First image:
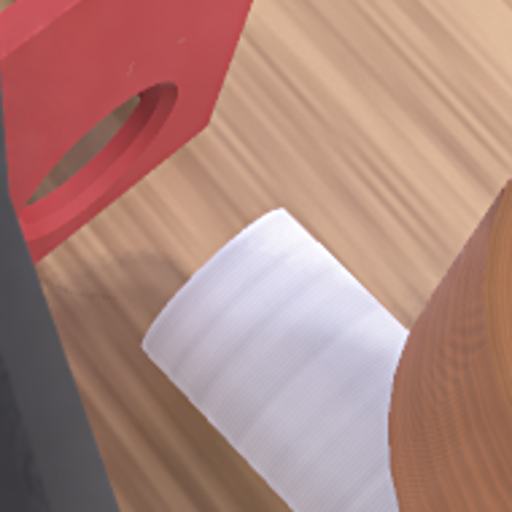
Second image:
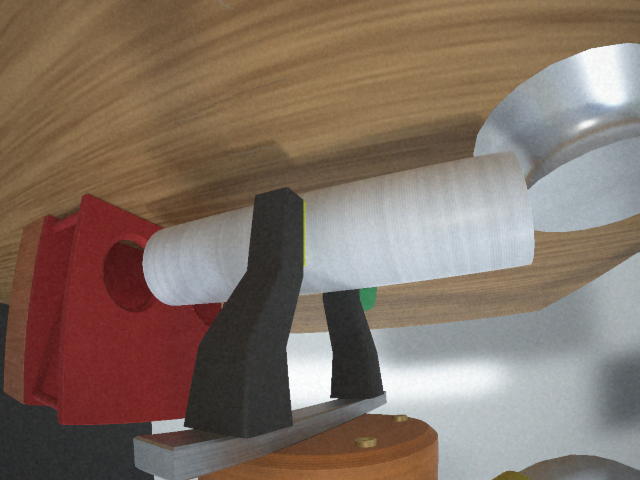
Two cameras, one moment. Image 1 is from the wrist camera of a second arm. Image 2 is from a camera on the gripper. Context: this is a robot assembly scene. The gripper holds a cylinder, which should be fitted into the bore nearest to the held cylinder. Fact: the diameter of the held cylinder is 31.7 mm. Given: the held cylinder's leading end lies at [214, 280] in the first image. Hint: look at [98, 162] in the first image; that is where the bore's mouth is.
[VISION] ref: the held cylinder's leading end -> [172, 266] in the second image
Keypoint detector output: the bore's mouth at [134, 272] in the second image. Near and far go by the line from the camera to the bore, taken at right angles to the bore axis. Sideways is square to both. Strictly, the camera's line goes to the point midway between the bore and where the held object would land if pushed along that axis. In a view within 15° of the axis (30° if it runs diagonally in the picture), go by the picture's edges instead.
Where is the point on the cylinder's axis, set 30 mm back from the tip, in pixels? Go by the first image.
[354, 423]
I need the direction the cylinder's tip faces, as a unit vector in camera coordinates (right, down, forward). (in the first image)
[-0.64, -0.65, 0.41]
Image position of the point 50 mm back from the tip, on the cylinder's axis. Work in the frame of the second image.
[275, 249]
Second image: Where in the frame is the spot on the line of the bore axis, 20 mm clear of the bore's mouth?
[162, 268]
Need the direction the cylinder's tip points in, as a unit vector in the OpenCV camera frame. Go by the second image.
[-0.91, 0.16, 0.40]
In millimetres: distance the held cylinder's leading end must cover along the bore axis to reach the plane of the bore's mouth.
26.8 mm
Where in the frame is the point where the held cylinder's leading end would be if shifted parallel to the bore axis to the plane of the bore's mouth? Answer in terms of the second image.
[134, 273]
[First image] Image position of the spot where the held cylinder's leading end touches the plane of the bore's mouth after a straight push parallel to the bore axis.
[98, 161]
